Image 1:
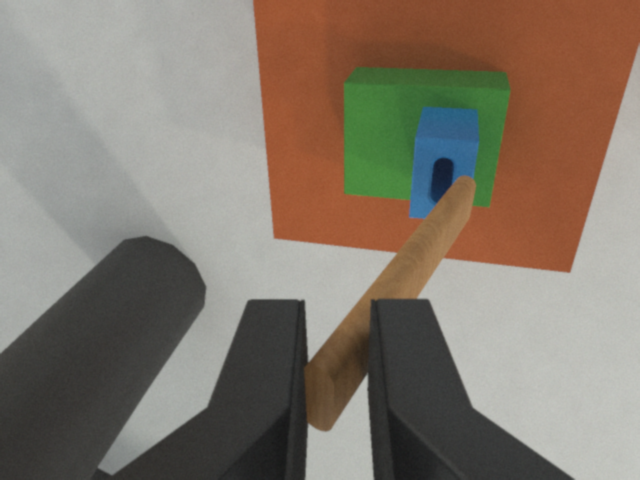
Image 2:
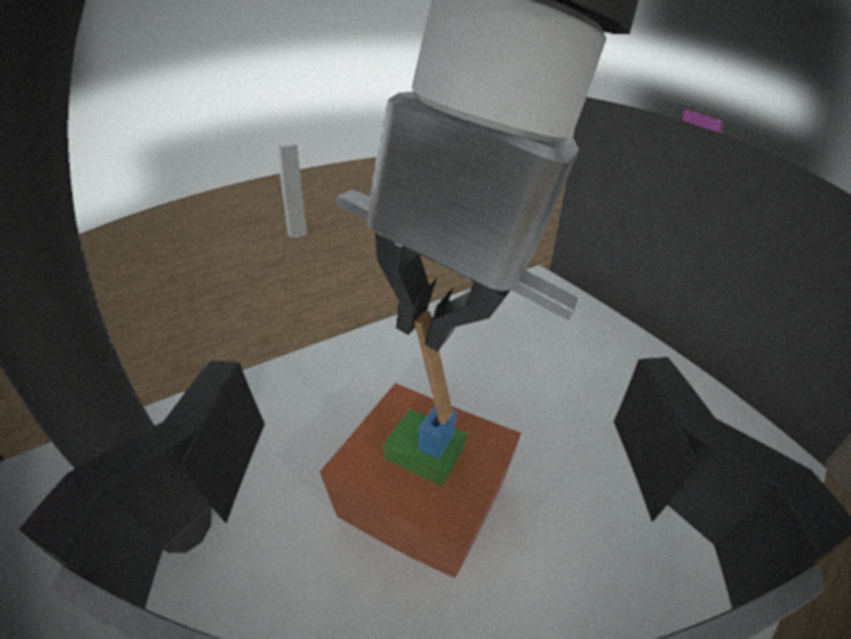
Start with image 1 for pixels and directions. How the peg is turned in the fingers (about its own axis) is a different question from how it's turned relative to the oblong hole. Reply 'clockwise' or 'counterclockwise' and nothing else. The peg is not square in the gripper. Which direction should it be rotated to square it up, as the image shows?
counterclockwise
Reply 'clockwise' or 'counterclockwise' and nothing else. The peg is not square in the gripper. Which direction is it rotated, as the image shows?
clockwise
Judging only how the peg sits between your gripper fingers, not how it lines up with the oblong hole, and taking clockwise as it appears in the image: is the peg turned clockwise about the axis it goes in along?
Yes
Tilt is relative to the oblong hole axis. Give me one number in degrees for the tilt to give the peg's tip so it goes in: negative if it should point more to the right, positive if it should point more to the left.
+15.5°
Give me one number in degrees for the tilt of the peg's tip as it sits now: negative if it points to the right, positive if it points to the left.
-15.5°
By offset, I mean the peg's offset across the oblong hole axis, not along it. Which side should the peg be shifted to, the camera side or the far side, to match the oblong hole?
The camera side, 2 mm.
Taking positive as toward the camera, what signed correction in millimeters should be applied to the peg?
+2 mm
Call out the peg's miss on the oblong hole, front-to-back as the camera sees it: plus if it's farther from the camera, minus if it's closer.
+2 mm
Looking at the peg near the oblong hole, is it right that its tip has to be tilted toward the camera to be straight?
Yes
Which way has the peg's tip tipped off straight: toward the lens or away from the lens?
Away from the lens, by 2.2°.
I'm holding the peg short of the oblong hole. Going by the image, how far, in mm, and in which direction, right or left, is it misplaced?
6 mm, right
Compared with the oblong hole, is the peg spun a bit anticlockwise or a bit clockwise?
clockwise
